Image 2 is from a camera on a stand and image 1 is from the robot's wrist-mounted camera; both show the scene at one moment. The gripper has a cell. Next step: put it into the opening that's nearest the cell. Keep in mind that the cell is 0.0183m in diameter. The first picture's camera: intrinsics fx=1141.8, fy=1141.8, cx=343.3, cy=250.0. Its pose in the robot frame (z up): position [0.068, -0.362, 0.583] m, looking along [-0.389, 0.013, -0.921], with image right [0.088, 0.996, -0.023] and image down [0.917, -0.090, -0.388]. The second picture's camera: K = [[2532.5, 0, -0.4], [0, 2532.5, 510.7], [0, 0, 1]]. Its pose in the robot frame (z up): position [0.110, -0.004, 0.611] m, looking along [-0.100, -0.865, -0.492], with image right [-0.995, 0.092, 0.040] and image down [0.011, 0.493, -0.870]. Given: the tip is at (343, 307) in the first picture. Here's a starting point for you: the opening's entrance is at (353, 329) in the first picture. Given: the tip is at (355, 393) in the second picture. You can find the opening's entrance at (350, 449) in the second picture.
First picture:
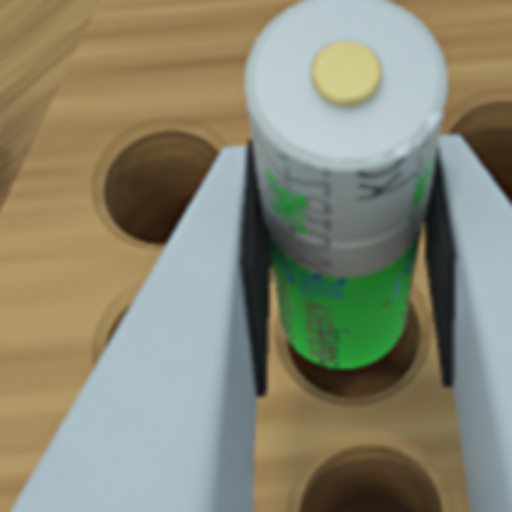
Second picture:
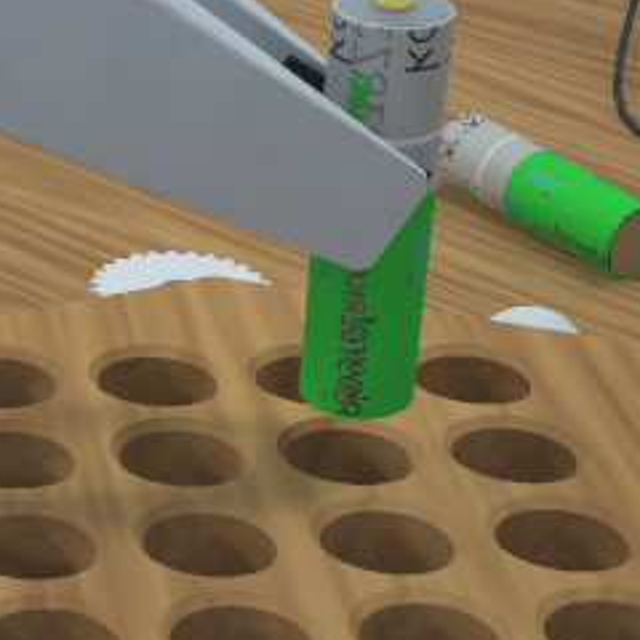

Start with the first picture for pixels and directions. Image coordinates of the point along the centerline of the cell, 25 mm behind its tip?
(344, 242)

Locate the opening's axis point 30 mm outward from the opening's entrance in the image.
(349, 252)

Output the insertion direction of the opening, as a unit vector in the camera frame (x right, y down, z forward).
[0.02, 0.39, 0.92]

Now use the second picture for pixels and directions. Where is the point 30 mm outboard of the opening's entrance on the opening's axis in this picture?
(370, 280)

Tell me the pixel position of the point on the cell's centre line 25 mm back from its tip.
(369, 252)

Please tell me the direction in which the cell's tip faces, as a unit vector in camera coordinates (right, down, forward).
[-0.01, 0.86, 0.52]

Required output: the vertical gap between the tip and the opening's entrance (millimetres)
10

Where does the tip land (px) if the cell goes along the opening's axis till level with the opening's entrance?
(349, 446)

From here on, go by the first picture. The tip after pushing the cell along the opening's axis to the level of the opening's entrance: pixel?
(344, 328)

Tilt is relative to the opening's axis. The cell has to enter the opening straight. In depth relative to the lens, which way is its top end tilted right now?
Toward the lens

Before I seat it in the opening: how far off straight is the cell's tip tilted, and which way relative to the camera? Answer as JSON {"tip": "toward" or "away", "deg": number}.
{"tip": "away", "deg": 2}

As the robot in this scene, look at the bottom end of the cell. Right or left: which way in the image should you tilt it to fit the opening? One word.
right
